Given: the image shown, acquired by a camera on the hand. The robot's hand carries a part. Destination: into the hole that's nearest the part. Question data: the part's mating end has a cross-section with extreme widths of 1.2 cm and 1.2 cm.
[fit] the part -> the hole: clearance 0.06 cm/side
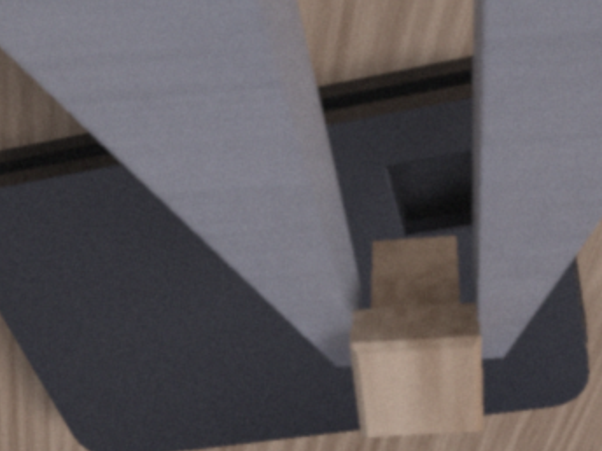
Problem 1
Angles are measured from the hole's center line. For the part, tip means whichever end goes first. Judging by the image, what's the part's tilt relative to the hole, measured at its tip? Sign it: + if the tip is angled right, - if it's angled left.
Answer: -4.1°
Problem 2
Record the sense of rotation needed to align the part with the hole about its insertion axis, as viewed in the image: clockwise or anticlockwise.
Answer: anticlockwise
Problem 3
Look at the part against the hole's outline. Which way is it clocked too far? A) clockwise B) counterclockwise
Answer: A
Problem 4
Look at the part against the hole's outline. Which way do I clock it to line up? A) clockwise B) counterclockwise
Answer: B
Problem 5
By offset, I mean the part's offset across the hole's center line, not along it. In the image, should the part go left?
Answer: No
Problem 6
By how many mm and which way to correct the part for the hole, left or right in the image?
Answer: 1.7 mm right
